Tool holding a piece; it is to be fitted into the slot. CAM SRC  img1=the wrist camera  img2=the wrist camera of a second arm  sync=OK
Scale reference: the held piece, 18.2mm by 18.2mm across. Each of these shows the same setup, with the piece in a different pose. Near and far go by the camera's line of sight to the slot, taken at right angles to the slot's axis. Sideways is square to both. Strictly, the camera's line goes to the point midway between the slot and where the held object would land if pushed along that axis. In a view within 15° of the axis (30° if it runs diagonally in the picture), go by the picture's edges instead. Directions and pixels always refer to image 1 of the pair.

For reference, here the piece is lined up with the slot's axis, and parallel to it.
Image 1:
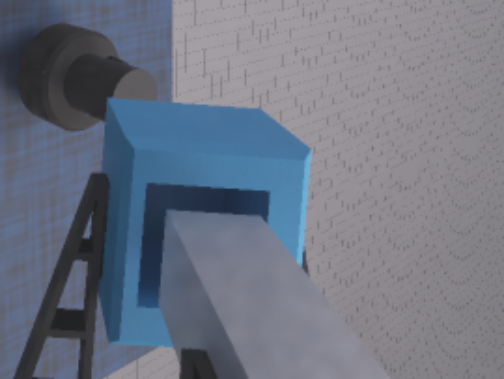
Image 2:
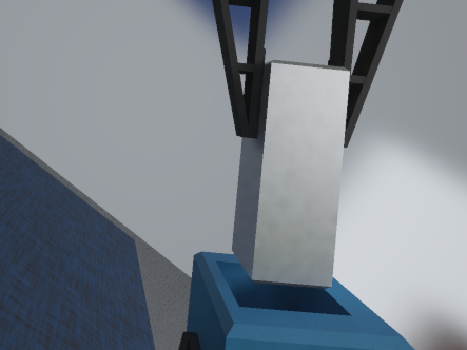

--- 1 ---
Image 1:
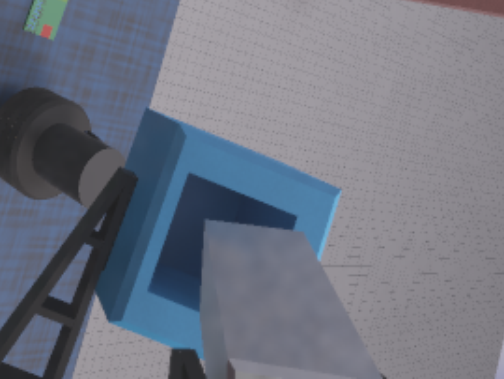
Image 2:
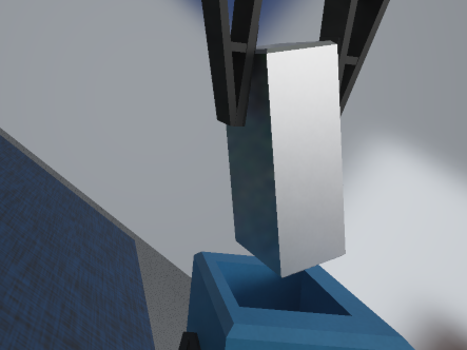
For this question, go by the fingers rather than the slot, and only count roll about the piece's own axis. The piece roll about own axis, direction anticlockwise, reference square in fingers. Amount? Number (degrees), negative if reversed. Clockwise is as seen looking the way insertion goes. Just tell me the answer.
1
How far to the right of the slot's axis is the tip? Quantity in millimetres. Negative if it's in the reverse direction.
2.1
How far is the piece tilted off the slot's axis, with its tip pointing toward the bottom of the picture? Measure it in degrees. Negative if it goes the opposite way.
-4

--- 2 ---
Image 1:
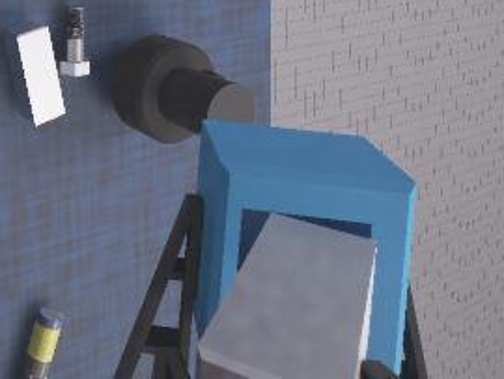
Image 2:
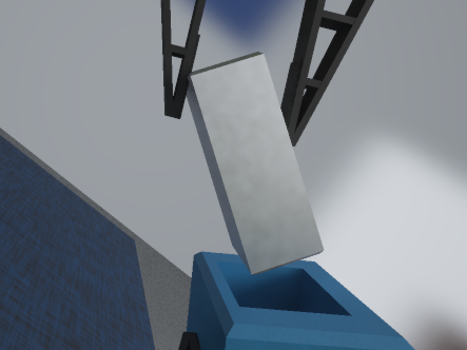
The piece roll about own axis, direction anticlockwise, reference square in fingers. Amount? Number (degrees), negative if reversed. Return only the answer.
0
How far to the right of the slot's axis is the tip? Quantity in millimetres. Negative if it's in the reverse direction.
3.4
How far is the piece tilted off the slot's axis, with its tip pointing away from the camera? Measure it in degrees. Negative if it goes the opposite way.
12

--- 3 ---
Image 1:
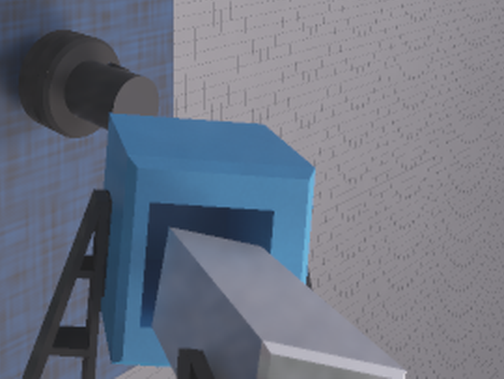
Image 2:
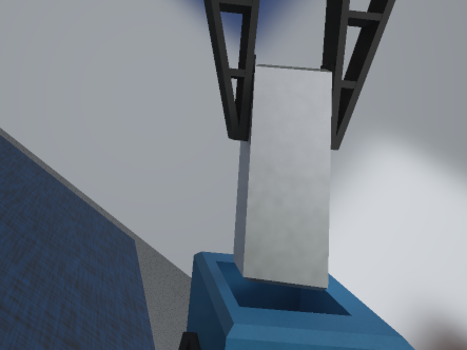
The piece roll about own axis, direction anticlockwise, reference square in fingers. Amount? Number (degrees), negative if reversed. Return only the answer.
-8
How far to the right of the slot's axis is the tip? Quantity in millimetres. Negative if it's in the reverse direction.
-1.6
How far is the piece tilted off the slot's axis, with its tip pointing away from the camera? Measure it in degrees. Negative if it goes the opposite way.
7
